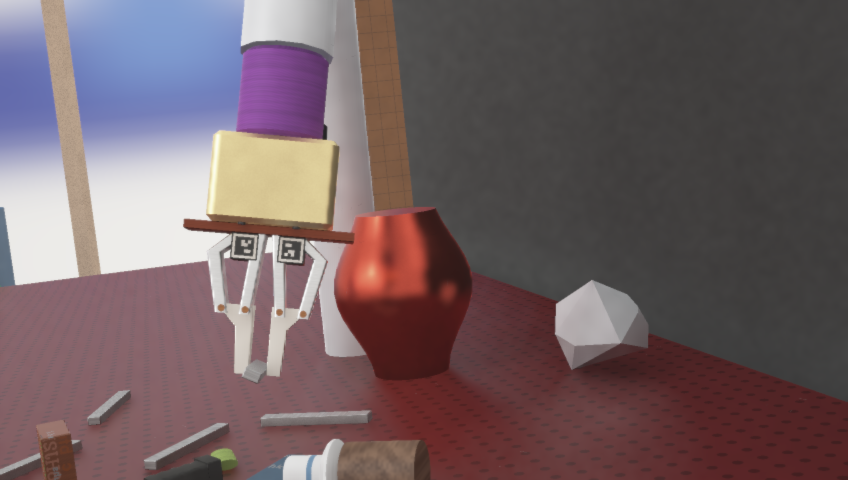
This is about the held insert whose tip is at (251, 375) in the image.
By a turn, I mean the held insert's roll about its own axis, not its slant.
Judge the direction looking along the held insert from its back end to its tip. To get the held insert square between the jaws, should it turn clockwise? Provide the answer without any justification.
yes
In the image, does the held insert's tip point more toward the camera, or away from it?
toward
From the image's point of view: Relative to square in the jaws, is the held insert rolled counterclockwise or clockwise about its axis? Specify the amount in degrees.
clockwise, 18 degrees
